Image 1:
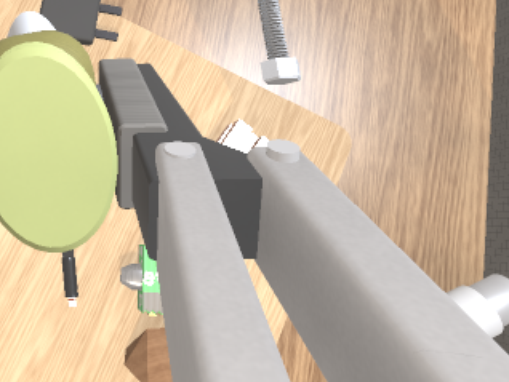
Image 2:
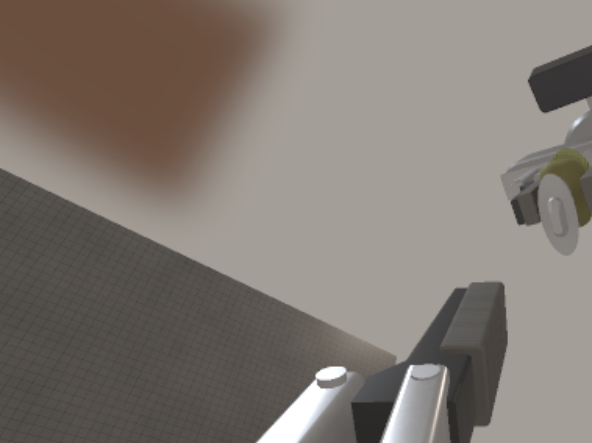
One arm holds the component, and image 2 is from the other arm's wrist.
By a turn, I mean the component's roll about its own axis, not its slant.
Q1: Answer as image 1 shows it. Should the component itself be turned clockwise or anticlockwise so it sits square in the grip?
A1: Clockwise
